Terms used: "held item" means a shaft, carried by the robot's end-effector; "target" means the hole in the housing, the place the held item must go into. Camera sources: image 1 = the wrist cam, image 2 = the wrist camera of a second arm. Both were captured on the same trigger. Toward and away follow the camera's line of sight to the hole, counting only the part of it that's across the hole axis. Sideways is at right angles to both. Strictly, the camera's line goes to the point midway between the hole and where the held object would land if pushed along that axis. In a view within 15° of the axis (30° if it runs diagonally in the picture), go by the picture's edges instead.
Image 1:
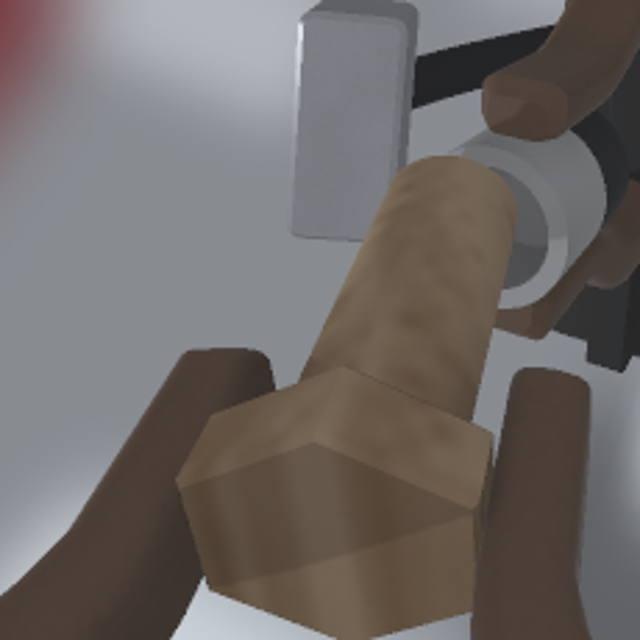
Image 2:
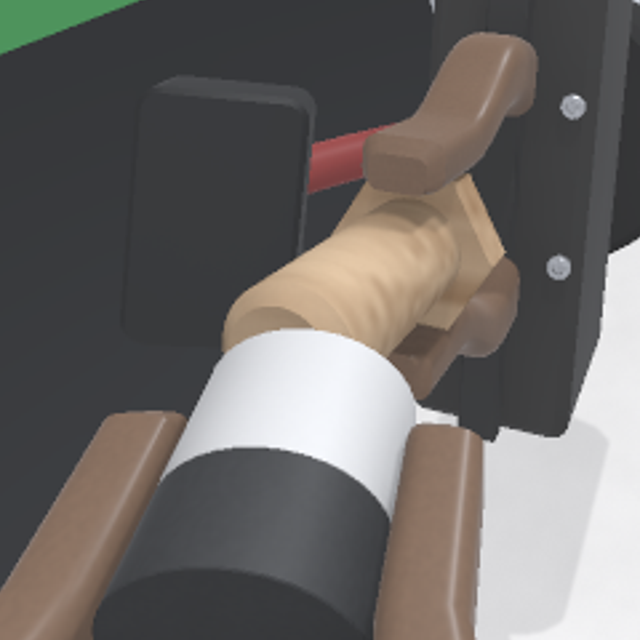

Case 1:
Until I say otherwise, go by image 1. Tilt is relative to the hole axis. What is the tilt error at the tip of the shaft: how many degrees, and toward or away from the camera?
2° away from the camera

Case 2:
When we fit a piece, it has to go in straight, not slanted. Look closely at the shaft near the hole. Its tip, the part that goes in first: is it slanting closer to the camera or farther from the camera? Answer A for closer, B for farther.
B

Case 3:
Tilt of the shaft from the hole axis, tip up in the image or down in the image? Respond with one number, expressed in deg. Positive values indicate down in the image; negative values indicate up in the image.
-23

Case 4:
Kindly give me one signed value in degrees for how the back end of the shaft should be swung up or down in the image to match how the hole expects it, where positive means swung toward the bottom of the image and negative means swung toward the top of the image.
-23°
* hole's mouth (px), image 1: [489, 228]
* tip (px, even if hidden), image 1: [455, 199]
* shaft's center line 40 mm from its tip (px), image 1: [347, 513]
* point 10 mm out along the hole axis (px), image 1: [448, 263]
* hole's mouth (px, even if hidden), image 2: [312, 408]
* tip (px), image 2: [277, 362]
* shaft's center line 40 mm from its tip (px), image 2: [418, 243]
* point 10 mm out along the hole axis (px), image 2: [334, 339]
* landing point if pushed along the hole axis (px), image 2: [270, 381]
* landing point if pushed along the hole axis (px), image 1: [466, 191]
